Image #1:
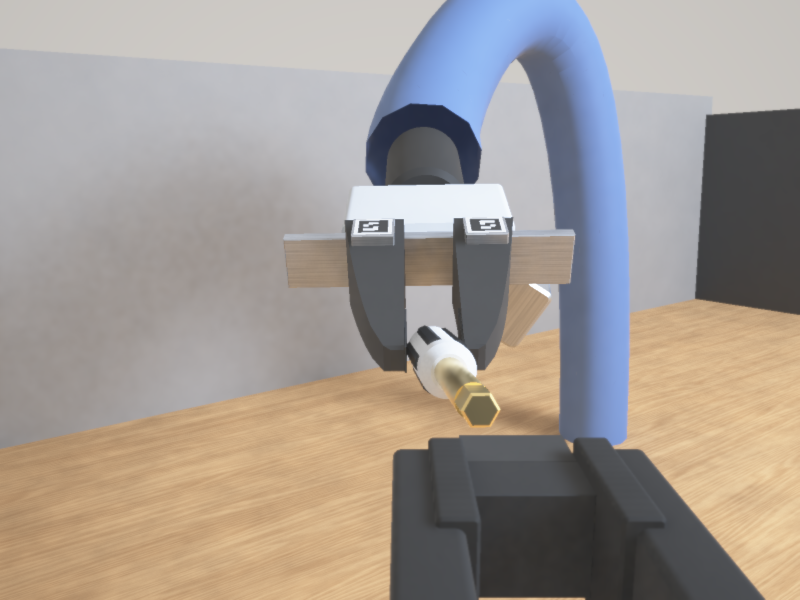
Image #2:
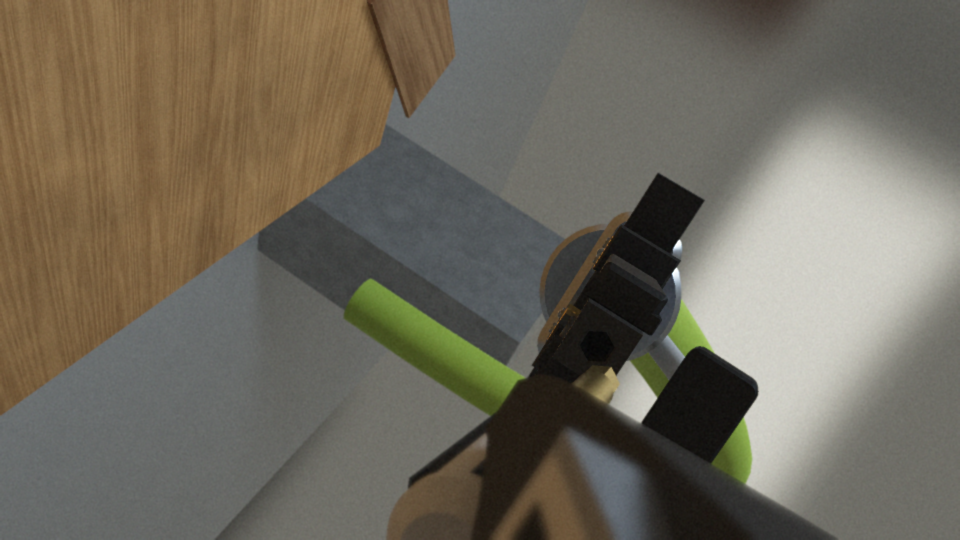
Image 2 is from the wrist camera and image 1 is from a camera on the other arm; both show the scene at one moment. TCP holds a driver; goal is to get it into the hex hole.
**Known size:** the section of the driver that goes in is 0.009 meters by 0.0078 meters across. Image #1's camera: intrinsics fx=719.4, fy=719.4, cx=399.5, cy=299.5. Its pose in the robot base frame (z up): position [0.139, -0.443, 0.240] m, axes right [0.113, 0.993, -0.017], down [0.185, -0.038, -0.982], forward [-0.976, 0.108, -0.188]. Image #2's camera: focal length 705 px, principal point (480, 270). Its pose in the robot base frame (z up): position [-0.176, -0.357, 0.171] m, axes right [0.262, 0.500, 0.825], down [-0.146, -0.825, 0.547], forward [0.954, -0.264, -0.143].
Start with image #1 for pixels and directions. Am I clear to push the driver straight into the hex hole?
Not yet. Swing the driver's back end 6 deg right and 5 deg towards the camera, pivoting on its leading end. Move the driver 1 mm right and 4 mm away from the camera. Then guide it straight in.
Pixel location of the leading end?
(481, 410)
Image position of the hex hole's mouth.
(509, 479)
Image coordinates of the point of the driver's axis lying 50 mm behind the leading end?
(449, 372)
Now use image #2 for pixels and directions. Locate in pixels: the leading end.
(601, 381)
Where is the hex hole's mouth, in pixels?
(597, 346)
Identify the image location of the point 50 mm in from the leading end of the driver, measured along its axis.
(551, 438)
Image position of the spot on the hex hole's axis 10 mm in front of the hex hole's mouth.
(595, 352)
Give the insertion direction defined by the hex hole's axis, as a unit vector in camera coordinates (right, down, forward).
[0.20, -0.06, 0.98]
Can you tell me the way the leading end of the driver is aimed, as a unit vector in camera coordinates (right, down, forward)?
[0.34, -0.05, 0.94]
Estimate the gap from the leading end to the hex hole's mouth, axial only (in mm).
26 mm
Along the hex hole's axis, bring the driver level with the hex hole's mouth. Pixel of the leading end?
(604, 361)
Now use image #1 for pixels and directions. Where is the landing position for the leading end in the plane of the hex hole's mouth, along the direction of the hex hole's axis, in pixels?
(496, 459)
